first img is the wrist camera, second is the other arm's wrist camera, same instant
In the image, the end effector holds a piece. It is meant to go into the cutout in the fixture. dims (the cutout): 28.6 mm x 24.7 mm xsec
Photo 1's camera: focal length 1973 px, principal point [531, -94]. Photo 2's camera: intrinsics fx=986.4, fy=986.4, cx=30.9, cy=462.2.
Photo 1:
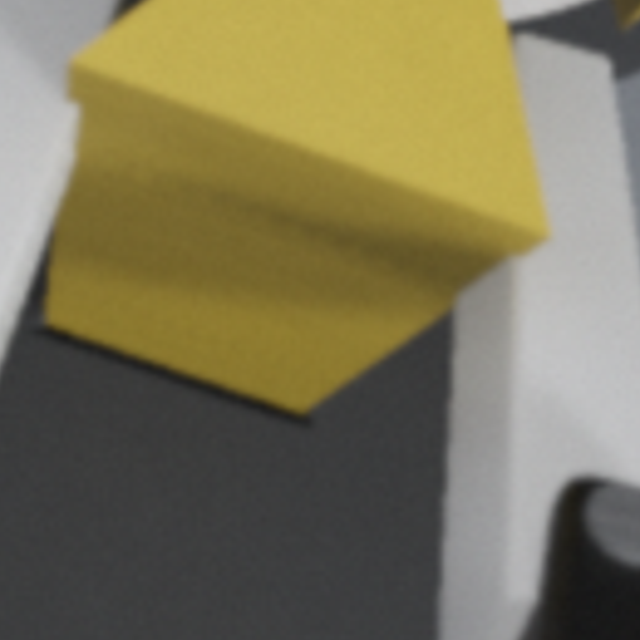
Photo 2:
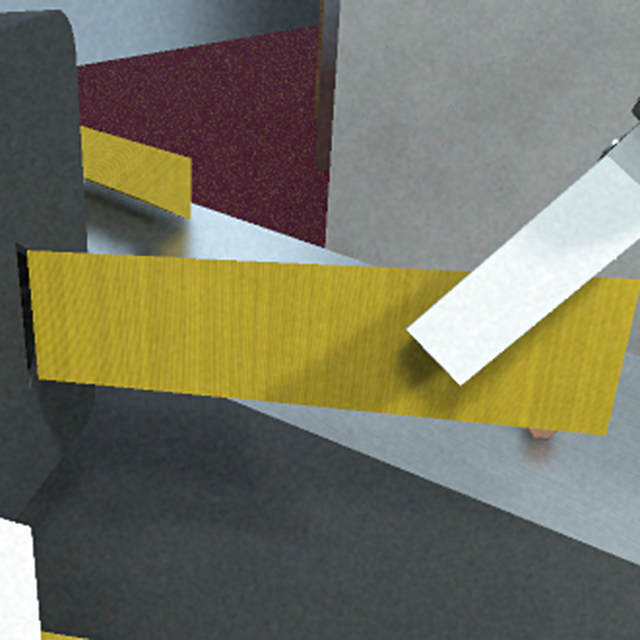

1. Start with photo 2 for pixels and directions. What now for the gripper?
It's lined up and straight, so slide it straight in.
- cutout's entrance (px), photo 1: [200, 296]
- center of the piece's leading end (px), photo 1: [202, 294]
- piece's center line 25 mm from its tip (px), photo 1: [225, 255]
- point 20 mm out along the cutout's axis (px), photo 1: [218, 266]
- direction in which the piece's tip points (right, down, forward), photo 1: [-0.24, 0.33, 0.92]
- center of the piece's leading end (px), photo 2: [47, 302]
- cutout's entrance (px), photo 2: [39, 302]
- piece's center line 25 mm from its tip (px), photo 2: [161, 310]
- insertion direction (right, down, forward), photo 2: [-0.92, -0.12, 0.38]
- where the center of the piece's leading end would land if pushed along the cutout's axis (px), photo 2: [39, 302]
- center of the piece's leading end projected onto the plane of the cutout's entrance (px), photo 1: [201, 296]
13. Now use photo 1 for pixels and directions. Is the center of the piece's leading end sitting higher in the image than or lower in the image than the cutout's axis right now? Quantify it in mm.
0 mm
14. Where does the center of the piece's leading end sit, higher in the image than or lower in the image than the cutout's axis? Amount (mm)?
0 mm
